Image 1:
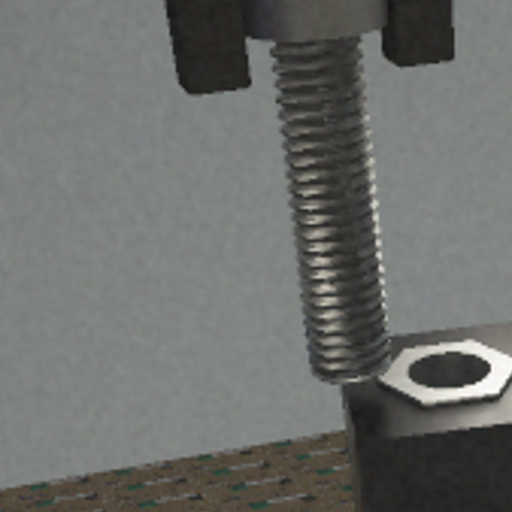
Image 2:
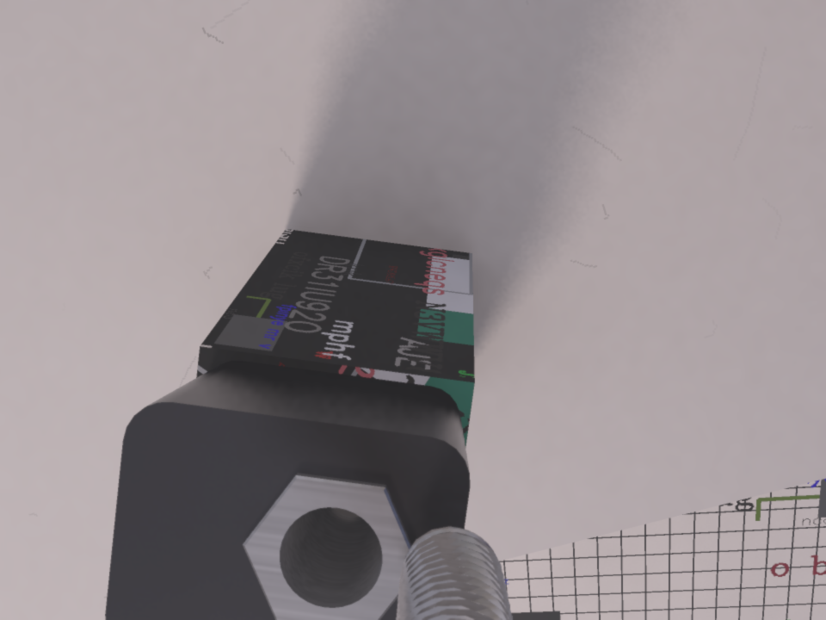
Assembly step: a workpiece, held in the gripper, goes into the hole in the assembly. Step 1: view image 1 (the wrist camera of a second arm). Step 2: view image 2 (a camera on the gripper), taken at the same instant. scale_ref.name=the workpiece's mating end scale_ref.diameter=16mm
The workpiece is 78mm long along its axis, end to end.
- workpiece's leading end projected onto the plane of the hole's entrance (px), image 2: [450, 564]
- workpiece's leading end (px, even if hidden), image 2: [451, 574]
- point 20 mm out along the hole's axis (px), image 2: [312, 614]
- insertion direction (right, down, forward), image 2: [0.03, -0.08, 1.00]
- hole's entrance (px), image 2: [330, 557]
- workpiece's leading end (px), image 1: [350, 368]
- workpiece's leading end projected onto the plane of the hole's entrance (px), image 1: [352, 385]
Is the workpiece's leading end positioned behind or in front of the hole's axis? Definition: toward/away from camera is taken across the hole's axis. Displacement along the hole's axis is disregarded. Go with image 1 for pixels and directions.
in front
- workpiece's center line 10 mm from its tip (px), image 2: [452, 602]
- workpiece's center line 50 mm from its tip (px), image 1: [322, 102]
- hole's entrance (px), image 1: [449, 370]
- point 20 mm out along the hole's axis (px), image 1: [443, 274]
